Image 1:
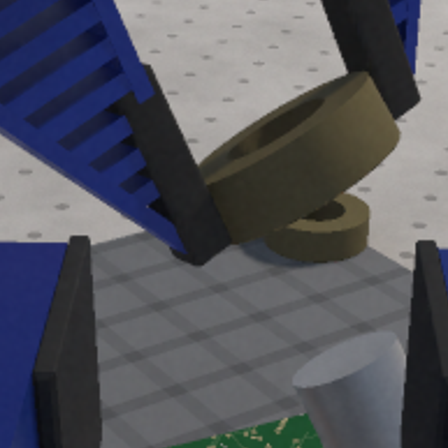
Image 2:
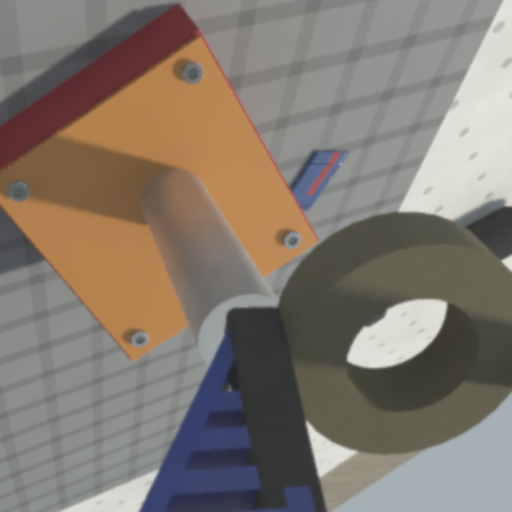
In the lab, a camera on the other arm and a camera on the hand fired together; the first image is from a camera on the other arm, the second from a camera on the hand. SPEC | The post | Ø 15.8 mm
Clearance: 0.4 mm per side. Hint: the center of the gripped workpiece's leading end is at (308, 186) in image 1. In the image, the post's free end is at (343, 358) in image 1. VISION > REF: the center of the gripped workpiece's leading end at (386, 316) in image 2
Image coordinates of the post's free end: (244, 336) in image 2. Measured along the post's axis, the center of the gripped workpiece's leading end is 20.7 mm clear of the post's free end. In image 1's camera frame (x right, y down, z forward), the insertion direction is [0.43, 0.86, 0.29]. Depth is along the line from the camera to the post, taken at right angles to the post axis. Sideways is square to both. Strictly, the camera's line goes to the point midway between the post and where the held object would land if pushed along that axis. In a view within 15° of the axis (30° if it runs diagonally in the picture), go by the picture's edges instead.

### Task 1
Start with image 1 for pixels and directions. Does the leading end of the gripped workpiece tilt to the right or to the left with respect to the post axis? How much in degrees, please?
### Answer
right, 6°

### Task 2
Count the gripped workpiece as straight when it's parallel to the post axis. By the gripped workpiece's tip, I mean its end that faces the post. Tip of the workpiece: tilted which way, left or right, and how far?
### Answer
6° to the right

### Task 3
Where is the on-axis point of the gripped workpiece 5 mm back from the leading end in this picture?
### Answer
(291, 157)

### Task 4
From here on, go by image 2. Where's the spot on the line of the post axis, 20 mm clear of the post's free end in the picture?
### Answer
(283, 410)

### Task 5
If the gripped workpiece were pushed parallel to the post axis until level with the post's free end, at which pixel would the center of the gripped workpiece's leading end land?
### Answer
(328, 251)

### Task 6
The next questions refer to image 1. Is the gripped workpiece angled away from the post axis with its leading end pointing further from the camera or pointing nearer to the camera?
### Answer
further

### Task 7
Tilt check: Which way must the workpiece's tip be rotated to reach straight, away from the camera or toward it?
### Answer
The tip must be rotated 3° toward the camera.

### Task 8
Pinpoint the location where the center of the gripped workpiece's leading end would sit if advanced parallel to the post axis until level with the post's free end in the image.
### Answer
(365, 310)

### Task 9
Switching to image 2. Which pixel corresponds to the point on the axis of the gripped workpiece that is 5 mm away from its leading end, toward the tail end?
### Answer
(399, 336)

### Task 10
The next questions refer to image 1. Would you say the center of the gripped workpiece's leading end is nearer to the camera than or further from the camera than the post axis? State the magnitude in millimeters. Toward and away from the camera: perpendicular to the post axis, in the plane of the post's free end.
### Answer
further, 19 mm

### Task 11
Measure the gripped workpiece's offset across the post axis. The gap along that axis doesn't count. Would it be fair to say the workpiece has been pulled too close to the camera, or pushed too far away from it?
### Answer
pushed

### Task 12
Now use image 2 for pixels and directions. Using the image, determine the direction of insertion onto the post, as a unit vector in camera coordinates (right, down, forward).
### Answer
[-0.22, -0.47, 0.86]

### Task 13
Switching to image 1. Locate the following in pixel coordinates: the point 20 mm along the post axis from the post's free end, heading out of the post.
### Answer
(283, 229)
